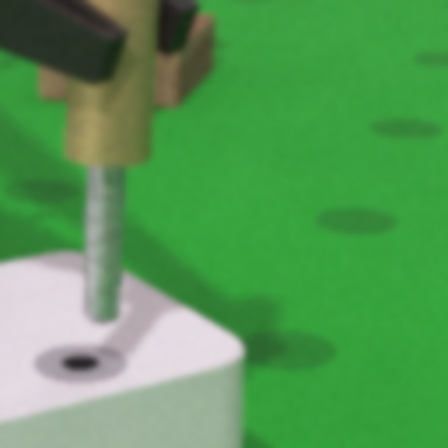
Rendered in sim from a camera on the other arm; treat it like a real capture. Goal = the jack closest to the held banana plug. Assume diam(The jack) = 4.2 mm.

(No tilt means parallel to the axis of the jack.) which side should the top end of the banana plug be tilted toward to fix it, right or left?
left
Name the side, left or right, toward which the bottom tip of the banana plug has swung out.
left
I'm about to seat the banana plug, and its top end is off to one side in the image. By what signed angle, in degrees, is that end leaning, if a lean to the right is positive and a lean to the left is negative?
3°
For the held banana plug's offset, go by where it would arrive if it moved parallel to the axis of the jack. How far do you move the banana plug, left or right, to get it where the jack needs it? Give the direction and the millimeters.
2 mm left
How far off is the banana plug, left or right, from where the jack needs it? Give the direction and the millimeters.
2 mm right
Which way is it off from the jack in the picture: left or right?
Right
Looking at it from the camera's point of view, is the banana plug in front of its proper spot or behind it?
front
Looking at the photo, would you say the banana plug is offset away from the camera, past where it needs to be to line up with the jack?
No
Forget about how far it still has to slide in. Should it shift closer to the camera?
No
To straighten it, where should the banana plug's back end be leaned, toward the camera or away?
It should be leaned toward the camera.
